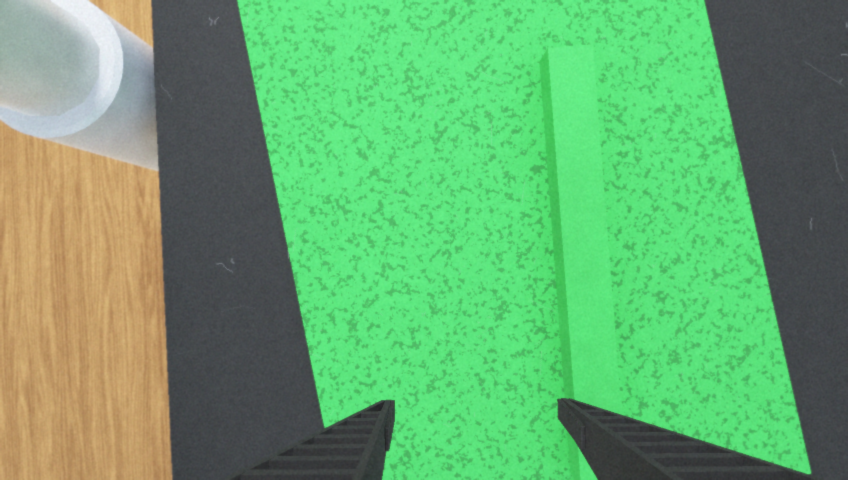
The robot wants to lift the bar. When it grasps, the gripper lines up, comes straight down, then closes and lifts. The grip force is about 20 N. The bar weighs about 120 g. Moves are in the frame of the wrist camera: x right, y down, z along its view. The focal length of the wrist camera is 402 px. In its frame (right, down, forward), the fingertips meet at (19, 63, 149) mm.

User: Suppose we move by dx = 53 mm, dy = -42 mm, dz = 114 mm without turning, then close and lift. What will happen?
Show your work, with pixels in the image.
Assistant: Open fingertips: (489, 272) and (581, 271)
Their height above the table: -6 mm
Way in: a finger hits the bar at (598, 267).
Answer: A finger hits the bar on the way in.
